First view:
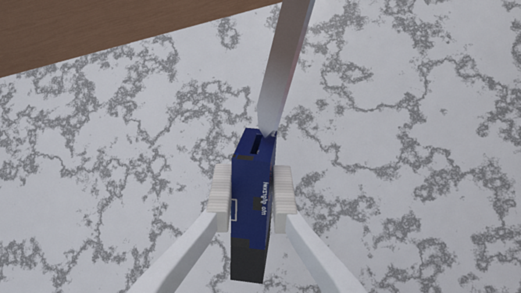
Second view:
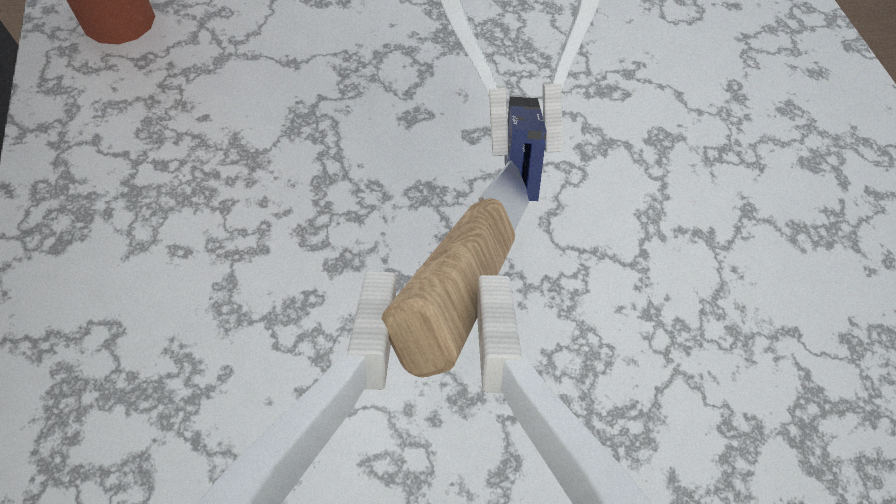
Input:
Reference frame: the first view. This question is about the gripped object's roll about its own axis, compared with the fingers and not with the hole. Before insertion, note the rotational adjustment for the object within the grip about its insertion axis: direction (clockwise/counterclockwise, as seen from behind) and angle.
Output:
Clockwise, 27°

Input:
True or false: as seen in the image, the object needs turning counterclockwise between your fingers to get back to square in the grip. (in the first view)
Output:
False

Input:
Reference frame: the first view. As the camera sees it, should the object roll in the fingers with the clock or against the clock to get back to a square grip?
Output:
with the clock

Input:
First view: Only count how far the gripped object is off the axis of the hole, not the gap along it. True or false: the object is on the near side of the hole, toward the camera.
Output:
False

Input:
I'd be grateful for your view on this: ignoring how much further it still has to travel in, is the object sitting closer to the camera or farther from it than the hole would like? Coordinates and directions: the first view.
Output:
farther

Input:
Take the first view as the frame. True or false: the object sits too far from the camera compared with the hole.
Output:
True

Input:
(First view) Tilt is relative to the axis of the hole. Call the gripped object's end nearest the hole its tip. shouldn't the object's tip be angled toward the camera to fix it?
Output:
yes

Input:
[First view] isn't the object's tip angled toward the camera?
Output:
no

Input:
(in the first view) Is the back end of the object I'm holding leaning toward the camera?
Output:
Yes.

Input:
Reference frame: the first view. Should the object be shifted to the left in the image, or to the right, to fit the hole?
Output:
It should be shifted to the left.

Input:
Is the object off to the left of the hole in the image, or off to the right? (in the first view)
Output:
It's off to the right.

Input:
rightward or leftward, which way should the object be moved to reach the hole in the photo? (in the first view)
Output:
leftward

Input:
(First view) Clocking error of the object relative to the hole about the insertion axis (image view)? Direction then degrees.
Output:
CCW 28 deg

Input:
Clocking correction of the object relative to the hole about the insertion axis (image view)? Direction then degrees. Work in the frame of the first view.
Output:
CW 28 deg

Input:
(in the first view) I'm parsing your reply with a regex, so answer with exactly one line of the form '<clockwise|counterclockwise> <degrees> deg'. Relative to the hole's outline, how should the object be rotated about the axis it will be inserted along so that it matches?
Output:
clockwise 28 deg

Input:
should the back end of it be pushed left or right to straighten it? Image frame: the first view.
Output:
left
